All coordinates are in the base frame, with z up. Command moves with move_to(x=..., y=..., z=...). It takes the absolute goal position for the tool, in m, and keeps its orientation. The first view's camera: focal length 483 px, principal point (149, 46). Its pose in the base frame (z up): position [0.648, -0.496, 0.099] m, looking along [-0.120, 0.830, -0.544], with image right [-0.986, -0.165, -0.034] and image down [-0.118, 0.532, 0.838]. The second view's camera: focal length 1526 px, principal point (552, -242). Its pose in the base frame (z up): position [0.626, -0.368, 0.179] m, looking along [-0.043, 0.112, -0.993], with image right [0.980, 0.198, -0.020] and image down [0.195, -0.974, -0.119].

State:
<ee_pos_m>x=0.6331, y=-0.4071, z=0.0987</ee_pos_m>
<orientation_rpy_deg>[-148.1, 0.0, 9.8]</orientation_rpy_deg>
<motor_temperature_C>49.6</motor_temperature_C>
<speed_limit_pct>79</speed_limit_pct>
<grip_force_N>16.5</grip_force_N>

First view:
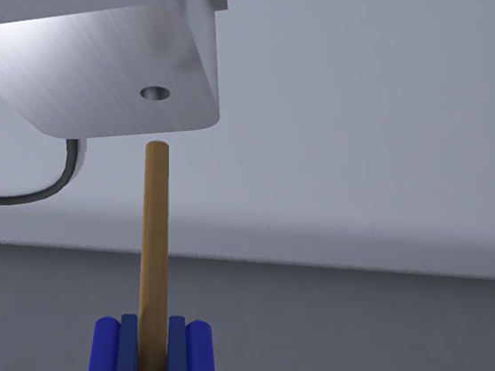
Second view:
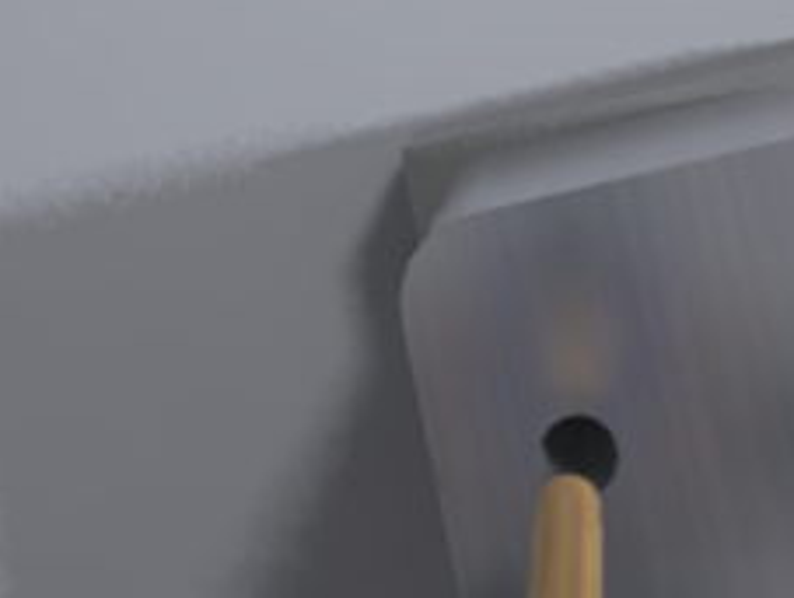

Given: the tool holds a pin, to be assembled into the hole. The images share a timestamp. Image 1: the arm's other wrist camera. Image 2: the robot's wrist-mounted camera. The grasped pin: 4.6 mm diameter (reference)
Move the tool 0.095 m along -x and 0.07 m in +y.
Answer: move_to(x=0.5381, y=-0.3371, z=0.0987)

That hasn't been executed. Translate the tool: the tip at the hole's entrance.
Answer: move_to(x=0.6338, y=-0.4070, z=0.0878)
